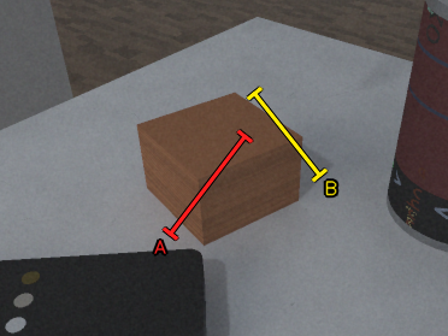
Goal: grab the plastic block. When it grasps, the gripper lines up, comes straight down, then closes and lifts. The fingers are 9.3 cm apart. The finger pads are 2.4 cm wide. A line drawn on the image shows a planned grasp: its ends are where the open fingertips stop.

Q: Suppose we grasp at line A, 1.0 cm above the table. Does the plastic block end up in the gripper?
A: Yes
